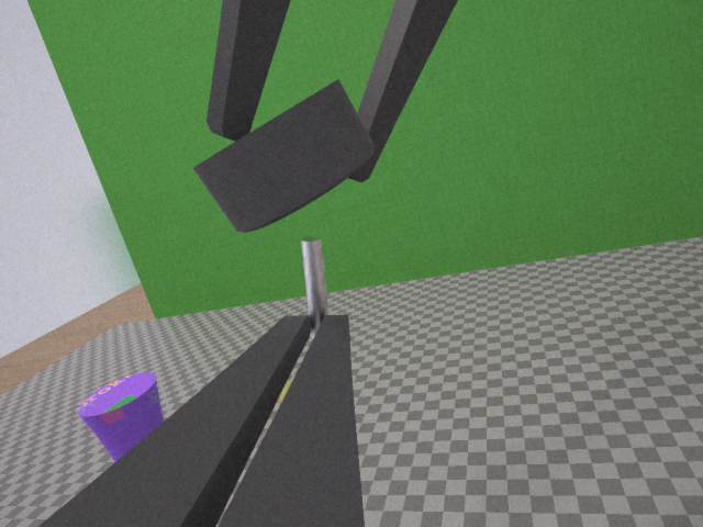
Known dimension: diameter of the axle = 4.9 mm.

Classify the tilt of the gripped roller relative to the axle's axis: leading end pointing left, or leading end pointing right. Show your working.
Leading end at [306, 189]
10 mm back along its center line: [281, 149]
If it were straight, that would be at [301, 142]
The difference has a component of 20.7 px left
At about 4.7 px/mm, that's 20.7 / 4.7 = 4.4 mm
Its rear end leans asin(4.4 / 10) = 26° that way, so its leading end points right
Answer: right

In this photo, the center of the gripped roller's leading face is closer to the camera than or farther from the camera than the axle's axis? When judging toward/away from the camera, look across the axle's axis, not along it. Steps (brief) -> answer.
Leading end at [306, 189], axle at [311, 238]
Gap along the axis ≈ 12.1 mm
Pushed straight on, it lands at [311, 242]
Its miss has a component of 3.2 px closer to the camera
Scale that way ≈ 1.02 px/mm
Offset = 3.2 / 1.02 = 3.1 mm
Answer: closer

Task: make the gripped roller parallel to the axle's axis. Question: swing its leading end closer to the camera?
yes

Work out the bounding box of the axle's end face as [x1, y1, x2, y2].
[301, 236, 321, 241]

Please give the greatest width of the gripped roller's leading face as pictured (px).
162 px

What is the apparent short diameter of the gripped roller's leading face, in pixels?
25 px

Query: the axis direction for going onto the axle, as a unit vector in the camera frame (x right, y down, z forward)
[0.07, 0.96, 0.29]

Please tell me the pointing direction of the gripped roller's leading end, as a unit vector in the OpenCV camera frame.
[0.49, 0.81, 0.33]
